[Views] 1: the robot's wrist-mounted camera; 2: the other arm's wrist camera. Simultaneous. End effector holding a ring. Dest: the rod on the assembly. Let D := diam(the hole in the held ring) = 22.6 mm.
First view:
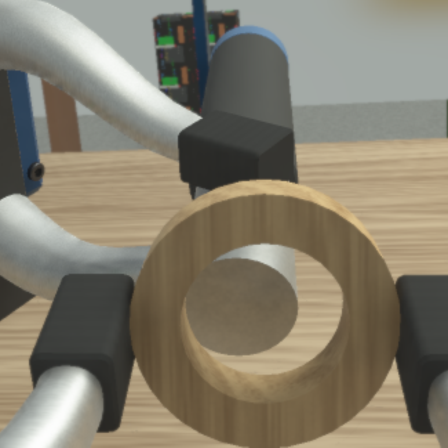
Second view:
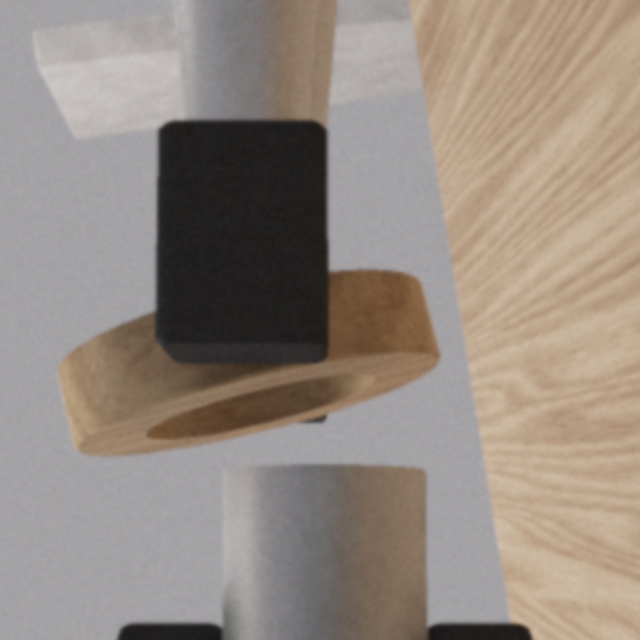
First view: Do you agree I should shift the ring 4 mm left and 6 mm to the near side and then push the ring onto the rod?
No. That move goes the wrong way. Tilt the ring's back end 14.2 deg to the far side, pivoting on its leading end. Move the ring 4 mm left and 6 mm to the far side. Then guide it straight on.
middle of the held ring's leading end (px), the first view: (263, 301)
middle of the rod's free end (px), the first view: (237, 308)
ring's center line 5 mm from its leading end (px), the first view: (264, 317)
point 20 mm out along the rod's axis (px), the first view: (232, 408)
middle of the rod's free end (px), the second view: (325, 470)
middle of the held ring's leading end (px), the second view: (260, 408)
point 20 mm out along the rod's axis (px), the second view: (325, 258)
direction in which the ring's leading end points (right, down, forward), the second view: [0.25, 0.96, -0.12]
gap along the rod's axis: 6 mm
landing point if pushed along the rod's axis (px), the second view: (260, 473)
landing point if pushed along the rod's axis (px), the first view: (263, 275)
